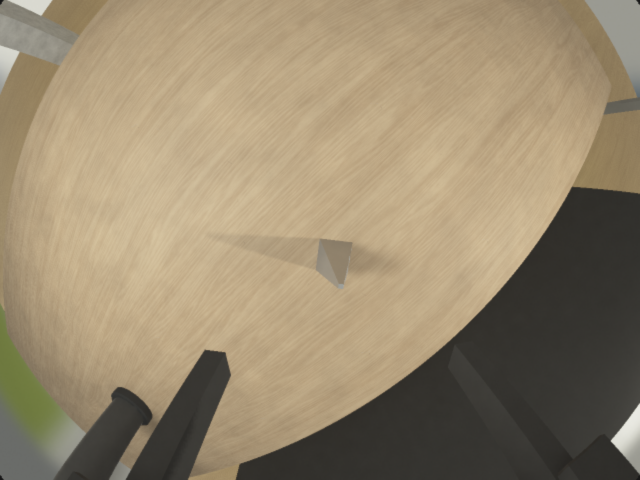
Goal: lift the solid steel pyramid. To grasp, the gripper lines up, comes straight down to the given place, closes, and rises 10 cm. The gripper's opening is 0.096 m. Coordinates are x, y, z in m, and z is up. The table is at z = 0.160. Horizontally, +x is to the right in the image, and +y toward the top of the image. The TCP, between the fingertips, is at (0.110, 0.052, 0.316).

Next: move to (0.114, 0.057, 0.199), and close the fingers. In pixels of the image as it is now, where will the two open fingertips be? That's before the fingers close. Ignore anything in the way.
(278, 268) and (391, 267)

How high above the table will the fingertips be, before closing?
0.039 m

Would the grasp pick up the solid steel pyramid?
Yes

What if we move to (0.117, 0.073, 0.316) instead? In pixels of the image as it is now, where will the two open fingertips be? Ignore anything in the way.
(238, 322) and (474, 312)

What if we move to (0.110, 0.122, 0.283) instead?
(236, 189) and (438, 190)

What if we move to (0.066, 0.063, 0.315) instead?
(143, 328) and (354, 344)

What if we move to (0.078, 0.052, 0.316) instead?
(167, 352) and (382, 363)
